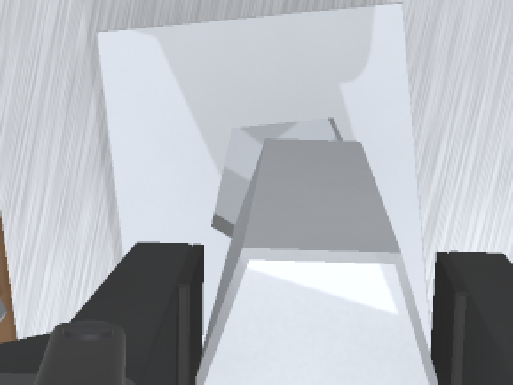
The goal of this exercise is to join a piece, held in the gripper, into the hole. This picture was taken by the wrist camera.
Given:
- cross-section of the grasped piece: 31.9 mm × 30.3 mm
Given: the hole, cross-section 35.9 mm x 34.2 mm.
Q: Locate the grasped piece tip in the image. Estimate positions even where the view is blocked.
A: (311, 203)
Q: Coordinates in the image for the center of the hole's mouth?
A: (289, 192)
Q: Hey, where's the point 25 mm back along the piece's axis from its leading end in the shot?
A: (312, 227)
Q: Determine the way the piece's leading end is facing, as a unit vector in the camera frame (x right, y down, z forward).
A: [-0.01, -0.18, 0.98]
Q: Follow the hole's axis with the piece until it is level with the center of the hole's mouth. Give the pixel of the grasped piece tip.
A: (307, 195)
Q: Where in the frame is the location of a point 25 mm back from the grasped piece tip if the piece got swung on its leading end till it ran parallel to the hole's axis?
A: (319, 221)
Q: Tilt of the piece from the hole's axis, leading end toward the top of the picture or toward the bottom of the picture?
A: Up
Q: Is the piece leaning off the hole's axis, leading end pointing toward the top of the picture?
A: Yes
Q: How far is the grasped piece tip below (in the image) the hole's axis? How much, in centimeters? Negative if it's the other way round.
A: +0.08
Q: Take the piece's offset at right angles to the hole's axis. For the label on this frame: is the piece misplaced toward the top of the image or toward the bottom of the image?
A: Bottom
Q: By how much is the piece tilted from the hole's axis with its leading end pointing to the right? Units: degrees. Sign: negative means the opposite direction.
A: +3
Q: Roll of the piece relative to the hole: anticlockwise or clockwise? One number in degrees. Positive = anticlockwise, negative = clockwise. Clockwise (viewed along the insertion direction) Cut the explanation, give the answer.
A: -7
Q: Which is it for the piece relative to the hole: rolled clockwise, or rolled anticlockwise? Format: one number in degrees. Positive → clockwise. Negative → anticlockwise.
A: +7
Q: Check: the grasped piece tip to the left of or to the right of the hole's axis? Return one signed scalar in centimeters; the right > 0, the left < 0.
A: +0.39
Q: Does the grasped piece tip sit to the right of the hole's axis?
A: Yes
